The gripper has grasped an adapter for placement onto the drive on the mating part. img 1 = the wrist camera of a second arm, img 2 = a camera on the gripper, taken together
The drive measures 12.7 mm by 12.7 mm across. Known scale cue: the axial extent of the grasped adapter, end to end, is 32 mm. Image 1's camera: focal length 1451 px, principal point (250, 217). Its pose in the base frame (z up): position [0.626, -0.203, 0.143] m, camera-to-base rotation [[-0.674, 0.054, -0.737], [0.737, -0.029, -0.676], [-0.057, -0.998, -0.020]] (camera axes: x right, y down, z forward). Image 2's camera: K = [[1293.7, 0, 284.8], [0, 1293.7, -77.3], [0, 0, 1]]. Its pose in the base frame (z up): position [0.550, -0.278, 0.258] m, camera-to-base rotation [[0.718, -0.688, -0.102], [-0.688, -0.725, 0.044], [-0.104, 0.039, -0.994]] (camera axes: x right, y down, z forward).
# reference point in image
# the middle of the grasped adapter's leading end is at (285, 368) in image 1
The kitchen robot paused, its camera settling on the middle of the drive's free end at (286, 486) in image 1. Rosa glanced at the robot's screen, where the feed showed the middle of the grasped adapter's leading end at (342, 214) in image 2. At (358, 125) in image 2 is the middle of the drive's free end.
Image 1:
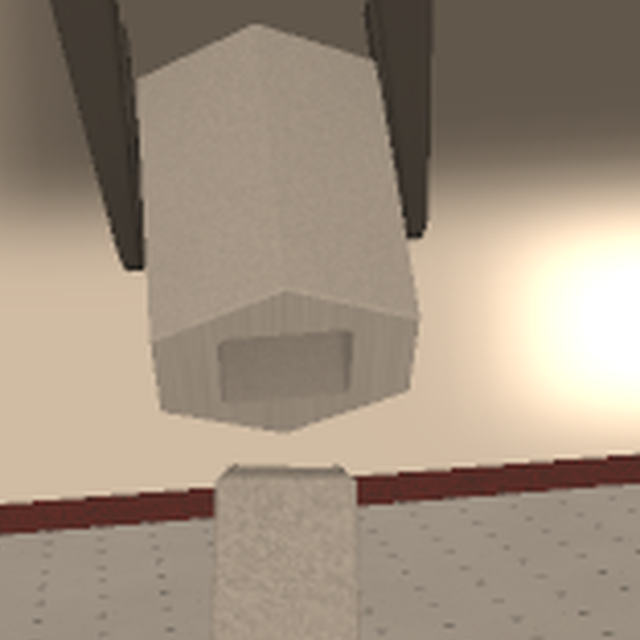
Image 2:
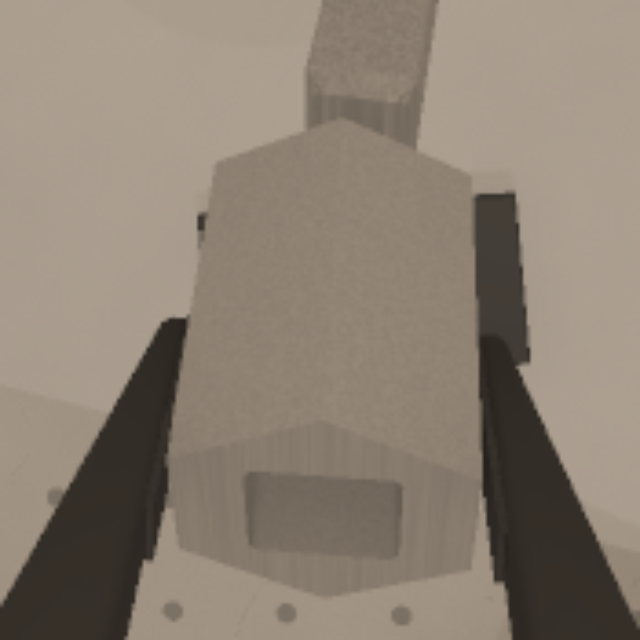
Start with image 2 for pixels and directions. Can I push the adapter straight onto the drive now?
No. Tilt the adapter's rear end 6° to the left, pivoting on its leading end. Then guide it straight on.
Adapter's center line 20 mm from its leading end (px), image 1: (267, 202)
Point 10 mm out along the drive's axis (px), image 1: (287, 391)
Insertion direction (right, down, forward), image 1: [-0.02, 0.82, -0.57]
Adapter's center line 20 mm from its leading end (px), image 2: (331, 387)
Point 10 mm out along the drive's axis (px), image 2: (344, 195)
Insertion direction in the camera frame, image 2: [0.19, -0.61, 0.77]
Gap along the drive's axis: 12.6 mm
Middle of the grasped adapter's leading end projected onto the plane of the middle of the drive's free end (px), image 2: (359, 125)
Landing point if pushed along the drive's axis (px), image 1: (284, 486)
